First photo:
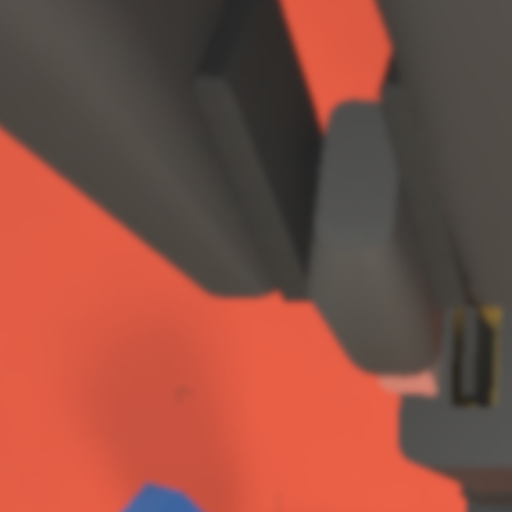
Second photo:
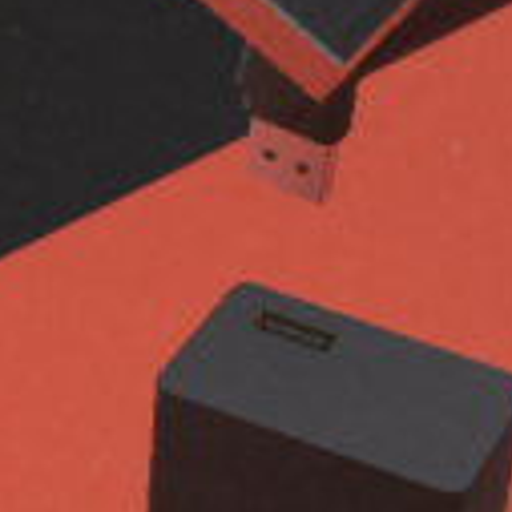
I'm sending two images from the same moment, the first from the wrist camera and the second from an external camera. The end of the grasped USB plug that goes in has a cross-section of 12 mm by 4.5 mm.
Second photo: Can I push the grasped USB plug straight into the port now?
No. Tilt the grasped USB plug's tail end 8.3° away from the camera, pivoting on its tip. Shift the grasped USB plug 0.30 cm right and 0.11 cm towards the camera. Then push it straight in.
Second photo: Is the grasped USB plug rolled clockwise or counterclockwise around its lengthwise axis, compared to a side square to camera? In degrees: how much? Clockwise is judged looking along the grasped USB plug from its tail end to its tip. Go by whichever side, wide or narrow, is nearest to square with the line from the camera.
Clockwise, 22.1°
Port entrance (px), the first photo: (476, 349)
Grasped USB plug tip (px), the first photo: (417, 325)
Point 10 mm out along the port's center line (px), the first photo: (456, 328)
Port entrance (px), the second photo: (293, 331)
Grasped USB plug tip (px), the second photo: (289, 183)
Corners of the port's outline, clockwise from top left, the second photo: (262, 309), (338, 336), (325, 353), (248, 326)
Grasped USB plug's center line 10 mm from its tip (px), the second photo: (296, 129)
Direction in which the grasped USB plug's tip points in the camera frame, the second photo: [-0.15, 0.64, 0.76]
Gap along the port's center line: 2.51 cm
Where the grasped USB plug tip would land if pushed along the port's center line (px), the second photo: (274, 324)
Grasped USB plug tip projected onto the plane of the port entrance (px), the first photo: (474, 378)
